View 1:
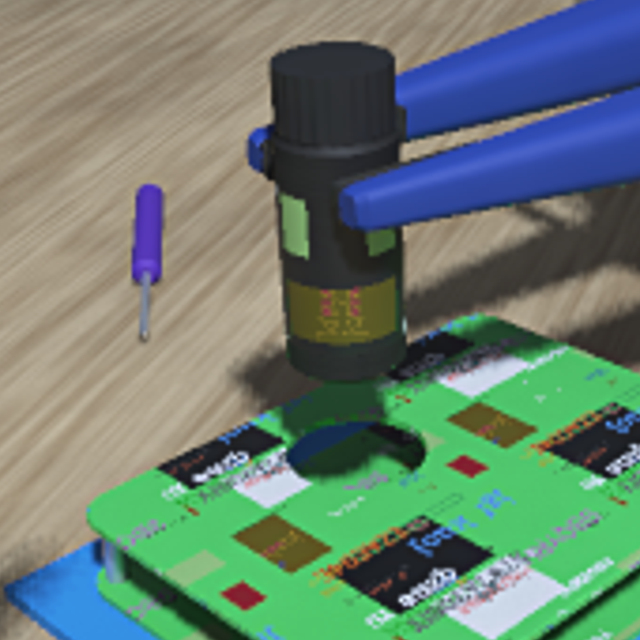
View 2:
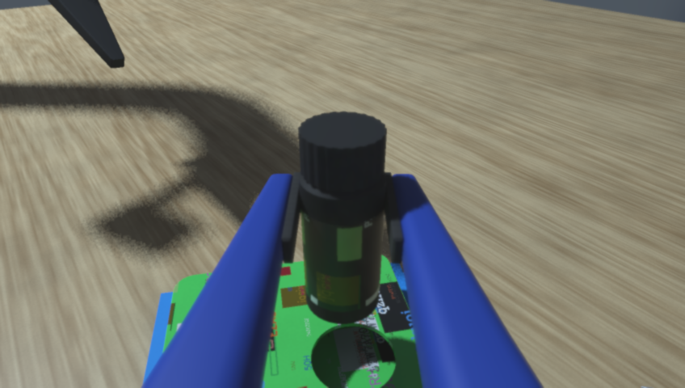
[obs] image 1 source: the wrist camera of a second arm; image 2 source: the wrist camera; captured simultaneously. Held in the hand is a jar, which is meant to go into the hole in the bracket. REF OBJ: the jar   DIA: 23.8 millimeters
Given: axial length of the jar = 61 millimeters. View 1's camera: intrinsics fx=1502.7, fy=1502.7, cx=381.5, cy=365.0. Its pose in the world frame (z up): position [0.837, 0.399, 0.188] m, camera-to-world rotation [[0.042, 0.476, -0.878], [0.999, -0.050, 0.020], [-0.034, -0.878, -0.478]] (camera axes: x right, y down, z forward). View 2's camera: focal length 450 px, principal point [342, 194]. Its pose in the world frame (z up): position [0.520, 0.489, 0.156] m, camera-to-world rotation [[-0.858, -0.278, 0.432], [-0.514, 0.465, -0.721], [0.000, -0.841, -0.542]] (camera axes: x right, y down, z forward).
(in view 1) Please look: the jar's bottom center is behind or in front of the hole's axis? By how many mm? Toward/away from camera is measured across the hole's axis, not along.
In front, 5.0 mm
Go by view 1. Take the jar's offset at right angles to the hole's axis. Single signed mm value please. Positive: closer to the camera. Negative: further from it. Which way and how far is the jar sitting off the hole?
5.0
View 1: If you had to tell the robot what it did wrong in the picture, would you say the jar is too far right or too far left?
I'd say it's too far left.
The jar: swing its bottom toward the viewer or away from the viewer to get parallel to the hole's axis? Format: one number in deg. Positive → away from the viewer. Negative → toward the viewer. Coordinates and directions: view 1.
0.0
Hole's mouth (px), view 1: [356, 450]
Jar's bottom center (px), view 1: [347, 360]
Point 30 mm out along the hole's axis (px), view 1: [350, 322]
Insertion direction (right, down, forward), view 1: [0.03, 0.88, 0.48]
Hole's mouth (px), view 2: [353, 356]
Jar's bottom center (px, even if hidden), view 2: [342, 300]
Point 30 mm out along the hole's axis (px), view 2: [354, 294]
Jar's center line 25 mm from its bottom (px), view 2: [342, 240]
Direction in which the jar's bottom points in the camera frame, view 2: [0.00, 0.84, 0.54]
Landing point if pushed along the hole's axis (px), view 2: [342, 348]
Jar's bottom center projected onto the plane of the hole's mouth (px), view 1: [352, 463]
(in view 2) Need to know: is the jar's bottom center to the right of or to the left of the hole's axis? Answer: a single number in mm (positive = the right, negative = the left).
-3.9
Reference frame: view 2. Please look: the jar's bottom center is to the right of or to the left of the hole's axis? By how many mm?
Left, 3.9 mm
